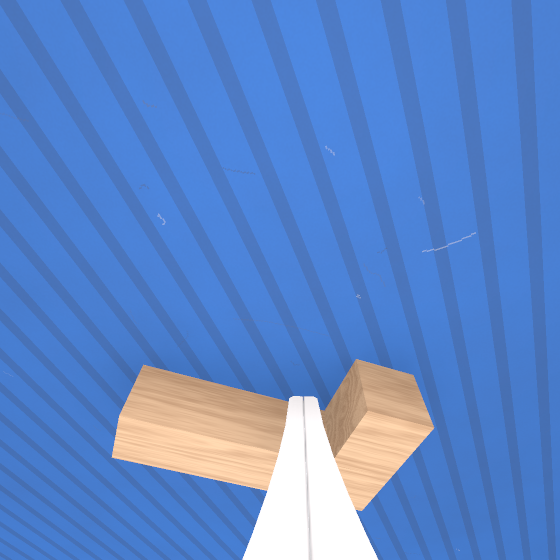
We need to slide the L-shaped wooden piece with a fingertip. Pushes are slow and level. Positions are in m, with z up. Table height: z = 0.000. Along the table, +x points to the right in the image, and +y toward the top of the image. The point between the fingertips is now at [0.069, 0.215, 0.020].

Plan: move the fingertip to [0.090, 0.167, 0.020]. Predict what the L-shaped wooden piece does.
It slides, and turns clockwise by about 20° (seen from above).

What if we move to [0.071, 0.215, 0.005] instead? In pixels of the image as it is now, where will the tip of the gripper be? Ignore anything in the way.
[305, 373]

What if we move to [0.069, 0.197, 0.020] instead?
[301, 430]
